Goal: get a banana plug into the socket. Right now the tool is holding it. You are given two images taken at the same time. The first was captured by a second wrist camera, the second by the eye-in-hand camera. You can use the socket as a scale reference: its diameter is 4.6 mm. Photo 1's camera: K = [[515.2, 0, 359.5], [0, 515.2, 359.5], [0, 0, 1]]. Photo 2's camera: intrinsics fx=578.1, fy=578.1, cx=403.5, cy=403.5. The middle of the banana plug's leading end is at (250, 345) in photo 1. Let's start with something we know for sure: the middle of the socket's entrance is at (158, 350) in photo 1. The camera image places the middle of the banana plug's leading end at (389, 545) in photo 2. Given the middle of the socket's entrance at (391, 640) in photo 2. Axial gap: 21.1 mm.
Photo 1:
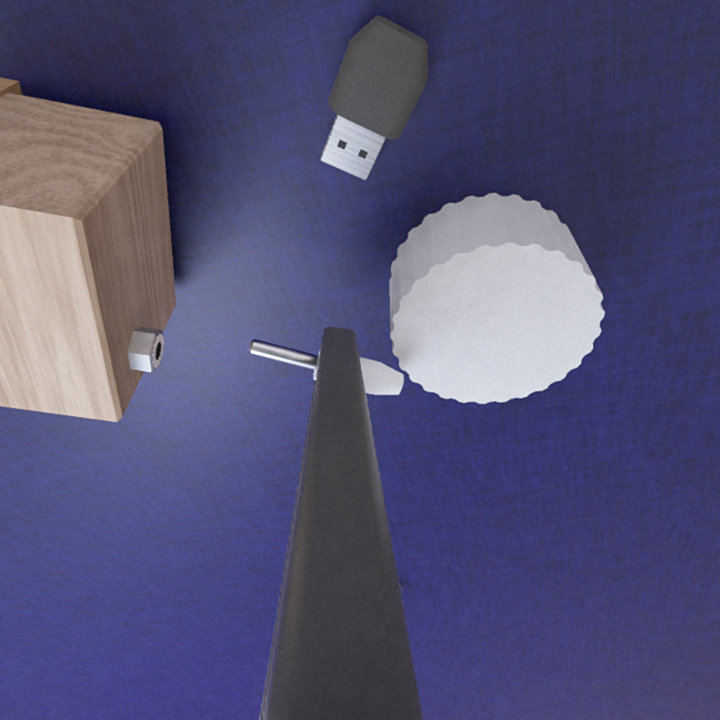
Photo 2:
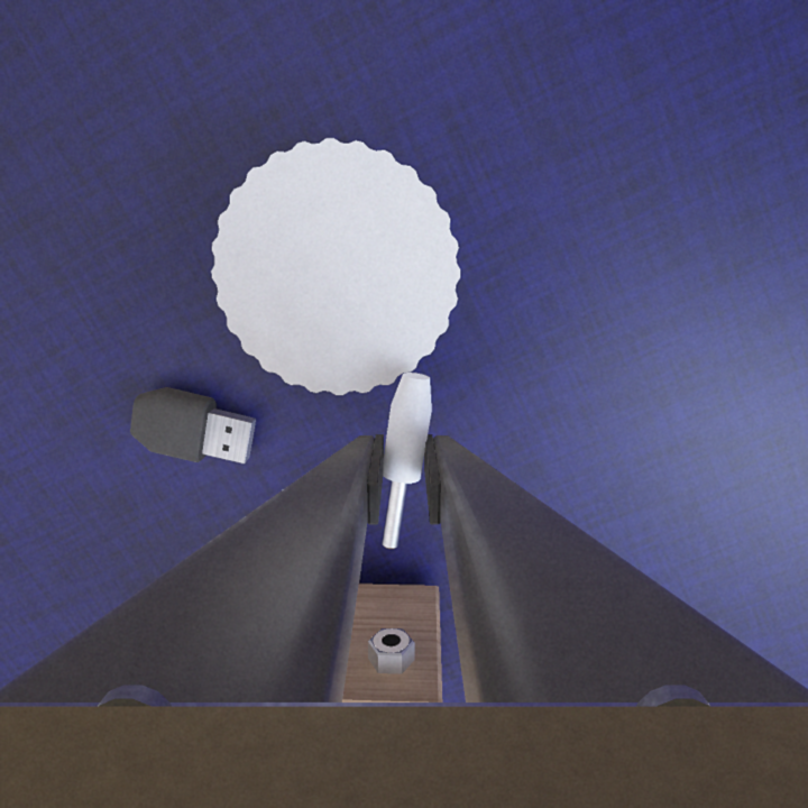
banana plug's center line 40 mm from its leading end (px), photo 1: (395, 383)
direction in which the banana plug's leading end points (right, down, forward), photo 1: [-0.95, -0.25, -0.21]
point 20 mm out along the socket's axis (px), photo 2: (390, 564)
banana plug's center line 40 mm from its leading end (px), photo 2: (415, 381)
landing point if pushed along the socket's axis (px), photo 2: (390, 623)
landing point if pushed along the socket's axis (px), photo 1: (165, 332)
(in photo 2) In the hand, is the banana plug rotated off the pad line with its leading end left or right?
left
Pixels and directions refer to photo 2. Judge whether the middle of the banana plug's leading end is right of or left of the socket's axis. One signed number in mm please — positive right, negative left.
-0.1
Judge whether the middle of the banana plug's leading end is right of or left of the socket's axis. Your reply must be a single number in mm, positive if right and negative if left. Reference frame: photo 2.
-0.1
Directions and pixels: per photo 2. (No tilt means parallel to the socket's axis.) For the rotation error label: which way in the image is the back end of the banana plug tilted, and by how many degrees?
Right, 8°
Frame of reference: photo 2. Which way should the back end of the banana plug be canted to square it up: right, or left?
It should be canted left.
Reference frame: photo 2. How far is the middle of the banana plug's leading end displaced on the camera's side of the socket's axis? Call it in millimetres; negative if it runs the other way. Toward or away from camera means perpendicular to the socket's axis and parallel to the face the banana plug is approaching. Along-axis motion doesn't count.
-6.2
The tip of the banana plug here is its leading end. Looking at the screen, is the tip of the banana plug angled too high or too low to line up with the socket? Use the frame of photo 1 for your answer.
Too high
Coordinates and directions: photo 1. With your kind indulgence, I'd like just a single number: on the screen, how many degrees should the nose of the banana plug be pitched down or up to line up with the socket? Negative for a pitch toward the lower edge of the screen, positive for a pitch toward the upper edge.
-6°
